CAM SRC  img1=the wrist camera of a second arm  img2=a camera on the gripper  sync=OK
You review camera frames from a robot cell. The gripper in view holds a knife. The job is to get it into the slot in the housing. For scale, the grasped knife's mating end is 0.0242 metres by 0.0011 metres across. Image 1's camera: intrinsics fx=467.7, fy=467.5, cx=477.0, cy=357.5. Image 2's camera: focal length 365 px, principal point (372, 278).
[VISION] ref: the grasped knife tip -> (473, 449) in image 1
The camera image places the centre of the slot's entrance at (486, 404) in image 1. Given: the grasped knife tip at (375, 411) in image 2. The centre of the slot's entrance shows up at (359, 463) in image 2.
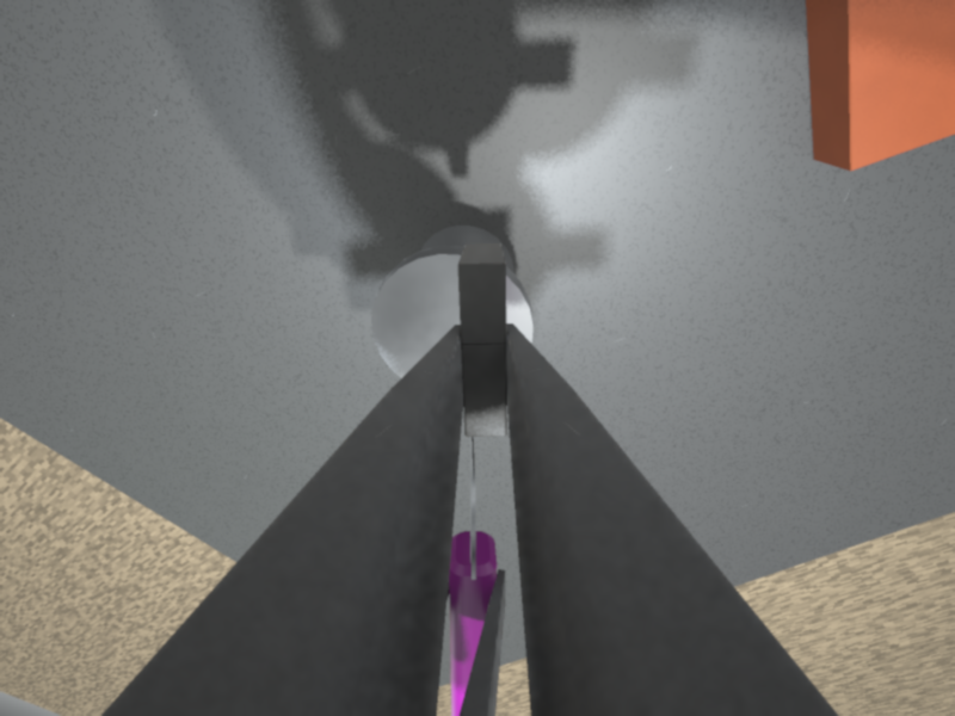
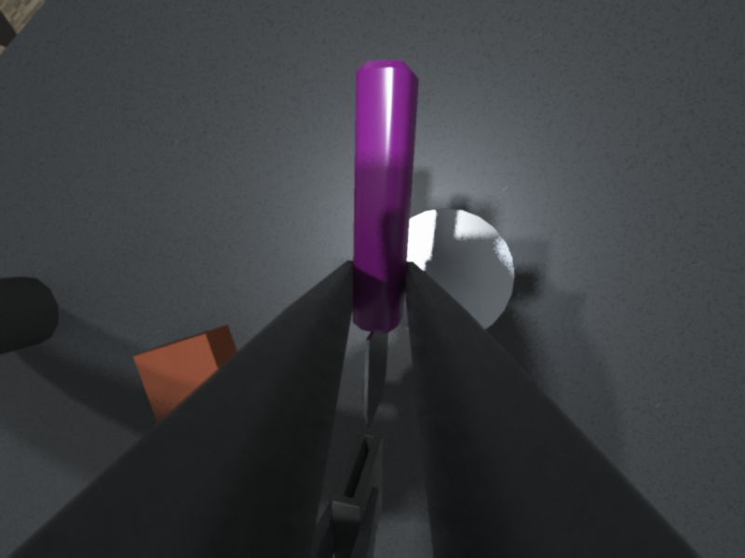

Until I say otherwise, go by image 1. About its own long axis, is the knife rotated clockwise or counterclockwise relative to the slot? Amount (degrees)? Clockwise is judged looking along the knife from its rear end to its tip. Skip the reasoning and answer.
clockwise, 3°
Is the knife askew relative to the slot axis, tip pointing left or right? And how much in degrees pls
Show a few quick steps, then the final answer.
Tip at (473, 449)
50 mm back along its center line: (472, 589)
If it were straight, that would be at (477, 589)
The difference has a component of 5.4 px left
At about 3.22 px/mm, that's 5.4 / 3.22 = 1.7 mm
Its rear end leans asin(1.7 / 50) = 2° that way, so its tip points right
Answer: right, 2°
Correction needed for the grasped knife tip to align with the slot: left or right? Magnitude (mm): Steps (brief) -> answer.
Tip at (473, 449), slot at (486, 404)
Gap along the axis ≈ 16.7 mm
Pushed straight in, it lands at (471, 393)
Its miss has a component of 14.6 px left
Scale that way ≈ 3.93 px/mm
Offset = 14.6 / 3.93 = 3.7 mm
Answer: right, 3.7 mm
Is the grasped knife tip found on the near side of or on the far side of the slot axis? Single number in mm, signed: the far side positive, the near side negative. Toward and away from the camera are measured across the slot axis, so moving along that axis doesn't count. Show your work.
Image 1: tip at (473, 449), slot at (486, 404)
Image 2: tip at (375, 411), slot at (359, 463)
Let g be the gap along the axis, d the offset away from image 1's camera, and s the offset to the right in image 1
s ≈ -3.7 mm
In image 1 it looks 12.2 mm out along the axis: 0.9 g - 0.44 d - 0.01 s = 12.2
In image 2 it looks 15.6 mm out along the axis: 0.71 g + 0.67 d + 0.22 s = 15.6
Solving: g = 16.8 mm, d = 6.7 mm
Answer: 6.7
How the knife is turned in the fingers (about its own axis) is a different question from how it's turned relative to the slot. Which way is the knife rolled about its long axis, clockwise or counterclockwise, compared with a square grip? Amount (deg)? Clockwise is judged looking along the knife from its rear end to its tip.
clockwise, 14°
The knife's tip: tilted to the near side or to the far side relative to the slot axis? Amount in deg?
0°
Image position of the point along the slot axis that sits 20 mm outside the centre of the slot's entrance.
(487, 473)
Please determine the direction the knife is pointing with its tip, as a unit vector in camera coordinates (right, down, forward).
[0.01, -0.94, -0.35]
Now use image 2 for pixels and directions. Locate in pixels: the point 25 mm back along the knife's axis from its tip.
(377, 346)
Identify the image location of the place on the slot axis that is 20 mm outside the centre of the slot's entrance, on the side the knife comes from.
(358, 414)
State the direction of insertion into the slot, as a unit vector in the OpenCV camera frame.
[0.00, 0.95, 0.31]
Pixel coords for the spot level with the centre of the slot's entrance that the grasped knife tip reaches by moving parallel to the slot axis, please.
(375, 450)
